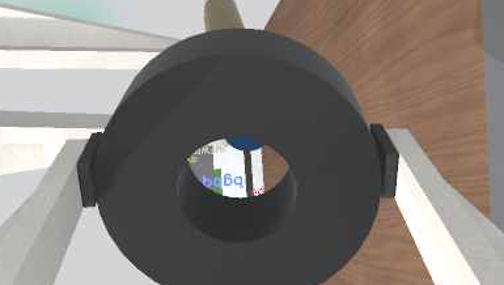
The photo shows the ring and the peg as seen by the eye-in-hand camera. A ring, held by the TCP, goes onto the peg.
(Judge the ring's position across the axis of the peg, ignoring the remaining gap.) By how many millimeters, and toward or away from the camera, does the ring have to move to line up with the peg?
1.7 mm toward the camera.

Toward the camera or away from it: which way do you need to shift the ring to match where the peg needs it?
Toward

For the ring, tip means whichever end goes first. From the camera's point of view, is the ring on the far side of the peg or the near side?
The far side

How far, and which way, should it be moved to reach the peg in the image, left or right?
3.1 mm right

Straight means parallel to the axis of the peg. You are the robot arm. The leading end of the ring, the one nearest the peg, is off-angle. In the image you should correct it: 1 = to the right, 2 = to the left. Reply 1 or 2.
2
